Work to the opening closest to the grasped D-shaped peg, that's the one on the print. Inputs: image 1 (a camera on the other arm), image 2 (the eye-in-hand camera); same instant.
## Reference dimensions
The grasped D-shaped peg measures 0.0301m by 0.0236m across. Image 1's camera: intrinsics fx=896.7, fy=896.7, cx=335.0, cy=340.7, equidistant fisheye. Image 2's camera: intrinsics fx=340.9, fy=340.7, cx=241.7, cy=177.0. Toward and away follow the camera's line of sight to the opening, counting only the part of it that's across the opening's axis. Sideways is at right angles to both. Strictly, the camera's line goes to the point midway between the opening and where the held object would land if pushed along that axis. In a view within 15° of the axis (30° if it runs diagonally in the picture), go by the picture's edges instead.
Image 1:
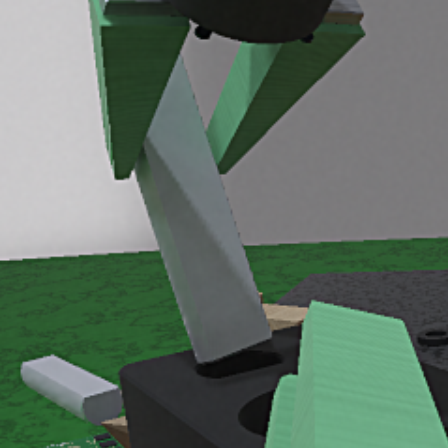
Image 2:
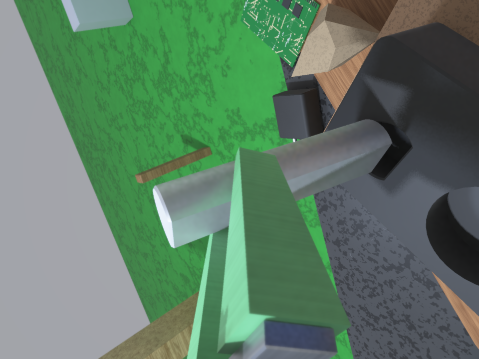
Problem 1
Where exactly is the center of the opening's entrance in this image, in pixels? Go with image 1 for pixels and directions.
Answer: (239, 364)

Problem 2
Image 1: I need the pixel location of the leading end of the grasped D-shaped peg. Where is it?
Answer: (235, 351)

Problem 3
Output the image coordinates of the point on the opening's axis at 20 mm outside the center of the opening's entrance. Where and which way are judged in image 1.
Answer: (233, 312)

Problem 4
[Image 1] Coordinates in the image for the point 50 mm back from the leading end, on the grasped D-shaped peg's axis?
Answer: (193, 225)

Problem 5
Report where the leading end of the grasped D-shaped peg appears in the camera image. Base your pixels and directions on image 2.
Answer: (372, 146)

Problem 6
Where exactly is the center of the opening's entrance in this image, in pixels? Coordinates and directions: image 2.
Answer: (382, 151)

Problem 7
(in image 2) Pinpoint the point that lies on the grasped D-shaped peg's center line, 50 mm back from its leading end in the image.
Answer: (294, 173)

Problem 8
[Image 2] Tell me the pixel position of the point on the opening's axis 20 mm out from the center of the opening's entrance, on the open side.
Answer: (361, 164)

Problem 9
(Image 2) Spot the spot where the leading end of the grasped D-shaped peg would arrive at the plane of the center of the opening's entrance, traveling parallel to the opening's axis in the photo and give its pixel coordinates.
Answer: (376, 144)

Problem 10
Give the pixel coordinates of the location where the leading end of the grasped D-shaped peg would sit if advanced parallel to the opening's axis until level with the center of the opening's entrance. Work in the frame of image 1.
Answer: (237, 360)

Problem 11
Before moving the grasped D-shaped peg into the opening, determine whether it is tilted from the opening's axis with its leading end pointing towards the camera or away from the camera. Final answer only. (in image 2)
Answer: towards

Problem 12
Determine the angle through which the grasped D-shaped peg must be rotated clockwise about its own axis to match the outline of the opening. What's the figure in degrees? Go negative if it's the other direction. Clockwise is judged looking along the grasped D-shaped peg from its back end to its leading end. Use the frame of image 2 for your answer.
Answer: 0
